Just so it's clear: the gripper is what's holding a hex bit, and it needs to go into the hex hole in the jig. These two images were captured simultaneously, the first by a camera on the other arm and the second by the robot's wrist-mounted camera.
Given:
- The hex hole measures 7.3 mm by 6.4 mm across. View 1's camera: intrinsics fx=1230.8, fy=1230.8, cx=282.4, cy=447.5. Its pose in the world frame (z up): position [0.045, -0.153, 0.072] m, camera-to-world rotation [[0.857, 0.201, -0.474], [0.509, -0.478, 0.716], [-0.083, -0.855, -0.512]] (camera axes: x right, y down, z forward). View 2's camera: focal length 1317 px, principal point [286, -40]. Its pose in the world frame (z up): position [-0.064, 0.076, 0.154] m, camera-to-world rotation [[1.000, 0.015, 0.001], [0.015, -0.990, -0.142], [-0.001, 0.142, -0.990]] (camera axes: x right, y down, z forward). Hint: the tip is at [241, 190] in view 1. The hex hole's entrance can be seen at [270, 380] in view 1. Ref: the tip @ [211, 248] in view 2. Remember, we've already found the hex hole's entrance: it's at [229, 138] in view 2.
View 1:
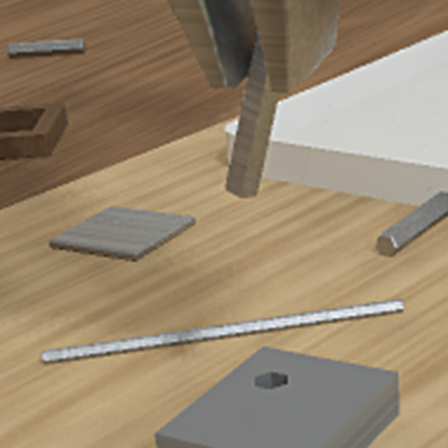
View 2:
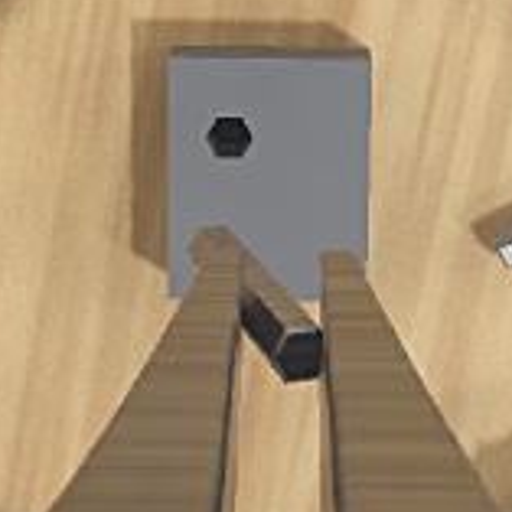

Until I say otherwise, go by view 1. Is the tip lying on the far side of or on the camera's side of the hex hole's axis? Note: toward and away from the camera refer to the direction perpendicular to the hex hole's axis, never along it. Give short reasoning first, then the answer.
View 1: tip at [241, 190], hex hole at [270, 380]
View 2: tip at [211, 248], hex hole at [229, 138]
Let g be the gap along the axis, d the offset away from view 1's camera, and s the offset to the right in view 1
s ≈ -1.9 mm
In view 1 it looks 33.4 mm out along the axis: 0.89 g + 0.46 d = 33.4
In view 2 it looks 13.3 mm out along the axis: 0.28 g - 0.71 d - 0.65 s = 13.3
Solving: g = 38.5 mm, d = -1.8 mm
=> Camera's side
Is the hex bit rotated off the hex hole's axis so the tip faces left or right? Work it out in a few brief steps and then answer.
Tip at [241, 190]
20 mm back along its center line: [264, 82]
If it were straight, that would be at [229, 74]
The difference has a component of 34.2 px right
At about 6.06 px/mm, that's 34.2 / 6.06 = 5.6 mm
Its rear end leans asin(5.6 / 20) = 16° that way, so its tip points left
=> Left
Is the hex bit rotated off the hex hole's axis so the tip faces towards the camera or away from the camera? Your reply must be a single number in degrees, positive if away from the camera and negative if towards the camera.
9
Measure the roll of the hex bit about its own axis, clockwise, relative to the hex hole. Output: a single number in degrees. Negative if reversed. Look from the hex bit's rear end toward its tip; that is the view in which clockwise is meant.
0
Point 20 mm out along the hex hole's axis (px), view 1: [261, 284]
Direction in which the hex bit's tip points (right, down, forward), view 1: [-0.21, 0.76, 0.62]
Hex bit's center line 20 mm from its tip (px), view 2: [261, 307]
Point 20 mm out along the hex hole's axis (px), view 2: [222, 178]
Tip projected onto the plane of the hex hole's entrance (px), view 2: [226, 155]
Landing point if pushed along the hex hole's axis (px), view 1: [261, 386]
